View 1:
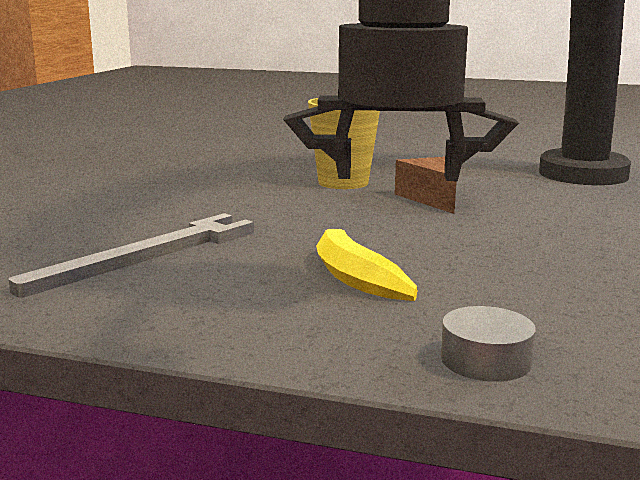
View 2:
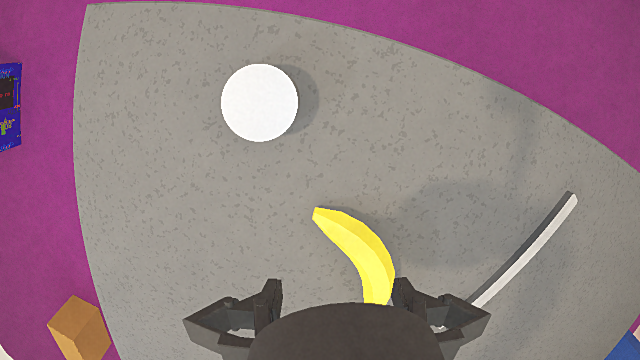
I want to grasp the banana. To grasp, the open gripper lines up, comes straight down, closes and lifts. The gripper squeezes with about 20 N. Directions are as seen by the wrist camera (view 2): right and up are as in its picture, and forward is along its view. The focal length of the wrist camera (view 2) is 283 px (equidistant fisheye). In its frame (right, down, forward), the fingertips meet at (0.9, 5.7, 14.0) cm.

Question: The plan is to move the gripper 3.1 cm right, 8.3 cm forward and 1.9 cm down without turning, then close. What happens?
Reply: It's held firmly, and lifts cleanly.

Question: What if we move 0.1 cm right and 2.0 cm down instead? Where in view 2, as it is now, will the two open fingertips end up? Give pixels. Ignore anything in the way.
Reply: (286, 321) and (392, 319)

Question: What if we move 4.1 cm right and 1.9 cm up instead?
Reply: (361, 253) and (463, 248)

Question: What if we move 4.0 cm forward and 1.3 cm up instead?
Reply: (289, 246) and (378, 246)
